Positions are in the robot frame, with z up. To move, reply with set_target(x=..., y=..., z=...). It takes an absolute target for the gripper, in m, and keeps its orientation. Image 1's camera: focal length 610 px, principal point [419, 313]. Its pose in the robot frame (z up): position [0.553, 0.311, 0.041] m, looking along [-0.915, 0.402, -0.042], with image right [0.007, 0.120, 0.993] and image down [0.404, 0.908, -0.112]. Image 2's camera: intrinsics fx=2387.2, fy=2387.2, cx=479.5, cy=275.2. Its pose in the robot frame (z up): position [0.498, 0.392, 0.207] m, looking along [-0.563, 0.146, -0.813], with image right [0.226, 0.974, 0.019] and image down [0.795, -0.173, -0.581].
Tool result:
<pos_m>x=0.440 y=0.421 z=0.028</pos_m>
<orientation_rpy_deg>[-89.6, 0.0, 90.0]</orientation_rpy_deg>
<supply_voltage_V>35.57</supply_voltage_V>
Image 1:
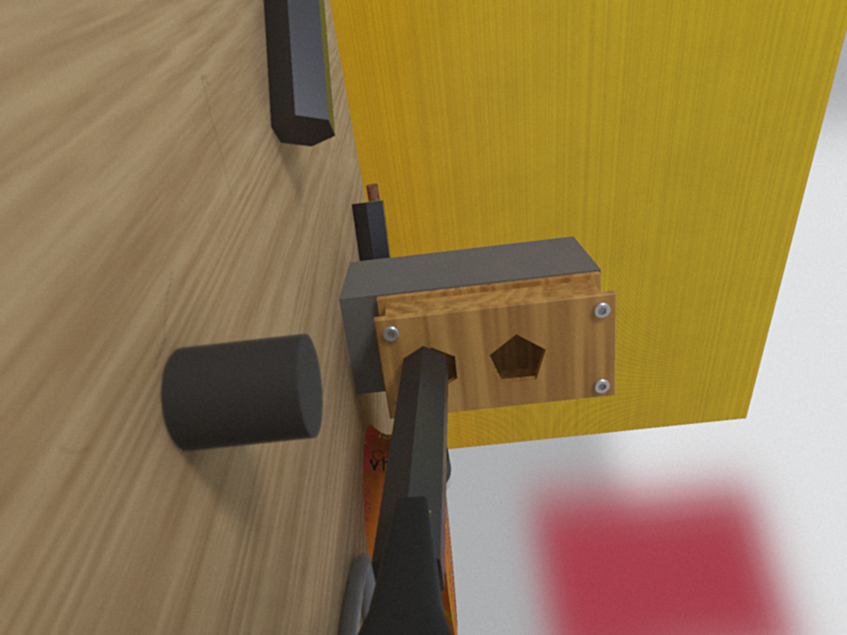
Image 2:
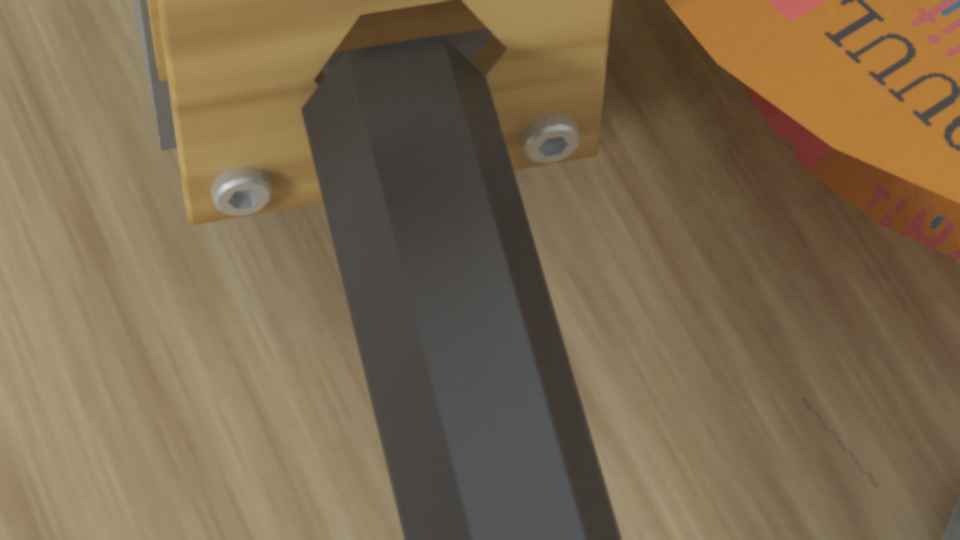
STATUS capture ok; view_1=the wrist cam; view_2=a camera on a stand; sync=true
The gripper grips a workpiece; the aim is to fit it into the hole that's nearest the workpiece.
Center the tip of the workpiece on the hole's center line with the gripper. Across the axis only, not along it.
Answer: set_target(x=0.440, y=0.423, z=0.031)
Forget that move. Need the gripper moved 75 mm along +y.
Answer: set_target(x=0.440, y=0.496, z=0.028)
